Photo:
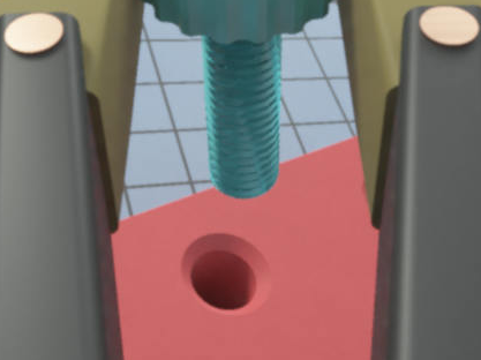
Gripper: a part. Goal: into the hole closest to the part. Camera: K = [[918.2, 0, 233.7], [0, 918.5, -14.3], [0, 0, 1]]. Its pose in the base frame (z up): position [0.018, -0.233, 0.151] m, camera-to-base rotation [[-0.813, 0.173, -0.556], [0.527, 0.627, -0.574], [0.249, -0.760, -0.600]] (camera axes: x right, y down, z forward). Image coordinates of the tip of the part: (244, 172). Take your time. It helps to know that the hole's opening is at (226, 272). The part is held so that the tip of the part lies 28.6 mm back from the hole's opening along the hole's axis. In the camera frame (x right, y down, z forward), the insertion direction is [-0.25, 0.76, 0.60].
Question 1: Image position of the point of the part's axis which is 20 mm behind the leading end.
(242, 68)
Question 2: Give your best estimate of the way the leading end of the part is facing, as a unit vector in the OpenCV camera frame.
[0.02, 0.78, 0.63]
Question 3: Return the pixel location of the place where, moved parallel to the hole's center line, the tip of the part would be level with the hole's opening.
(197, 288)
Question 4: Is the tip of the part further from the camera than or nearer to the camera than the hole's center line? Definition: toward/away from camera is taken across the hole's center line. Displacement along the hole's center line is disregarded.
Nearer
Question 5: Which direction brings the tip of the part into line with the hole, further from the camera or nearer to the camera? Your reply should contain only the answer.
Further
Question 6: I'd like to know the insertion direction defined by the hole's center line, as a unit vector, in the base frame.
[0.00, 0.00, -1.00]
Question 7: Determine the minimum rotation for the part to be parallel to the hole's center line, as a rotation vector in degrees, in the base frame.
[-8, -13, 0]
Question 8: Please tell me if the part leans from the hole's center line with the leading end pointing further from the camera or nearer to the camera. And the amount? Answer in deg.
5° further
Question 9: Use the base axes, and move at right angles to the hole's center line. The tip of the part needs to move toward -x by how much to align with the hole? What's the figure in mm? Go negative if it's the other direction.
6.0
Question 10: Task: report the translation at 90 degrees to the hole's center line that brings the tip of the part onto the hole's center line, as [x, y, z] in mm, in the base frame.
[-6.0, -0.5, 0.0]
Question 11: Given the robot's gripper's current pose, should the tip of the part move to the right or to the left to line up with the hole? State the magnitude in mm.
3.3 mm right
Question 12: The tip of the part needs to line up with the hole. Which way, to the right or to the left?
Right
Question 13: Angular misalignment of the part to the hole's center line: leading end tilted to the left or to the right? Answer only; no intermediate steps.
Right
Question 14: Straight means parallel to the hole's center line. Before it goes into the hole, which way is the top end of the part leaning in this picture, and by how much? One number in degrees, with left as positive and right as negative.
15°
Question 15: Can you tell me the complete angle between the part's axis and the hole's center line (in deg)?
15
